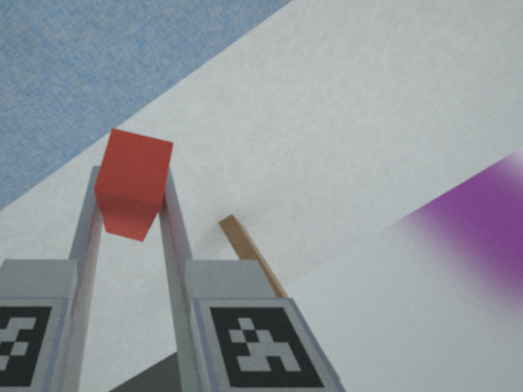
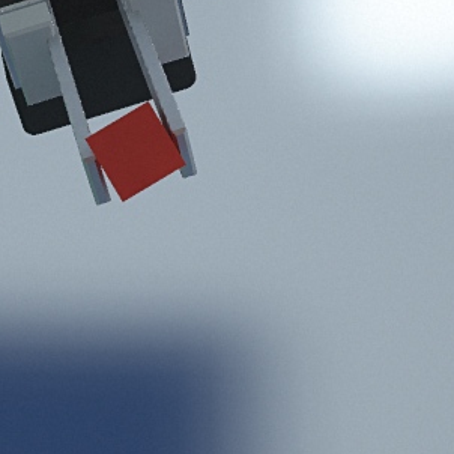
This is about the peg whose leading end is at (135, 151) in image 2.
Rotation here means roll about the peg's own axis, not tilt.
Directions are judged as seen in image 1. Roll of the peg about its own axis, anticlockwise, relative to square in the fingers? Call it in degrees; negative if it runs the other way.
-13
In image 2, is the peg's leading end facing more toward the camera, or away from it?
toward
